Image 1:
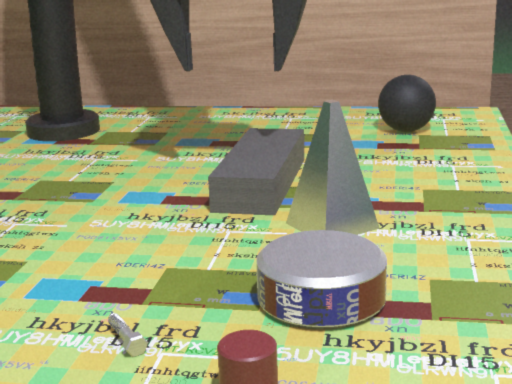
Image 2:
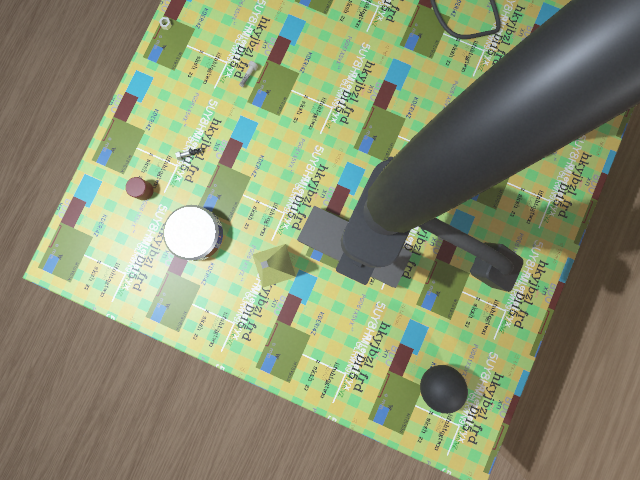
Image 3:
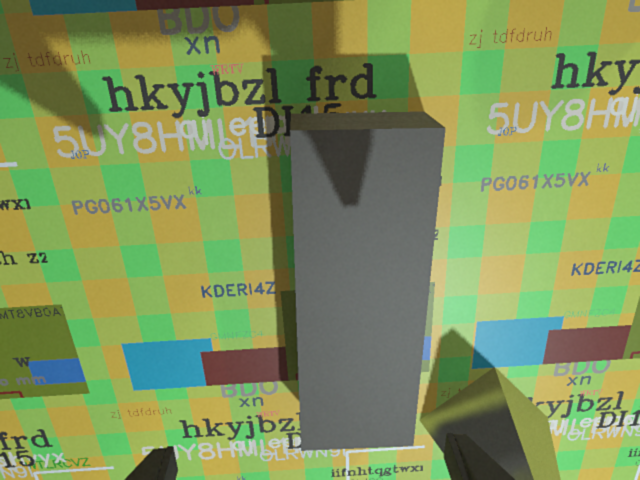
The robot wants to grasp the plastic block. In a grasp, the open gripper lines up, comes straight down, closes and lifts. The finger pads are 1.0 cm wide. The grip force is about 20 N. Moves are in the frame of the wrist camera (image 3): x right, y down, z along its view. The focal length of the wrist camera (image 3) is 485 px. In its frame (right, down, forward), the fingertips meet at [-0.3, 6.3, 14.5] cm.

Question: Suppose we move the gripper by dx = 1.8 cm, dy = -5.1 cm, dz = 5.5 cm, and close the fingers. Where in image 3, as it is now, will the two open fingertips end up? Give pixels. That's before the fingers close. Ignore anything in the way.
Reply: [259, 273] and [453, 266]

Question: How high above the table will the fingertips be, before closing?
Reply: 4.0 cm

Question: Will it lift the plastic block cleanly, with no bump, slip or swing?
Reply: No
